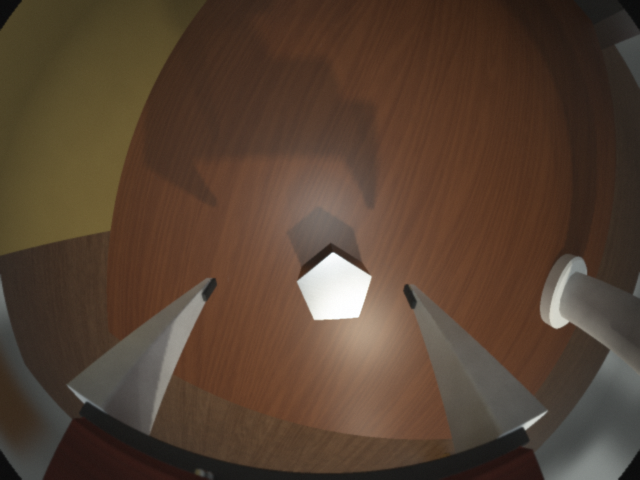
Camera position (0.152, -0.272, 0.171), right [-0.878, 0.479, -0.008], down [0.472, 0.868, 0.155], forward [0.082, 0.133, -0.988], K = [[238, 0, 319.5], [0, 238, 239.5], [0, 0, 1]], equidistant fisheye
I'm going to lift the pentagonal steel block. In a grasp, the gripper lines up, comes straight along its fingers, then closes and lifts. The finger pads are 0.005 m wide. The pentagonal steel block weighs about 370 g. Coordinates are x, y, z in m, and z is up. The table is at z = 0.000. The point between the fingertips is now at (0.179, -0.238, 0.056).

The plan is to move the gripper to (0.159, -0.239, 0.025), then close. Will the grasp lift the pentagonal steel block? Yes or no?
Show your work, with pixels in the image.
Open fingertips: (258, 251) and (413, 255)
Their height above the table: 0.025 m
Way in: clear.
The fingers overlap it by 0.011 m from their tips.
They meet a corner or a slope.
That's too steep for friction to hold.
Answer: No
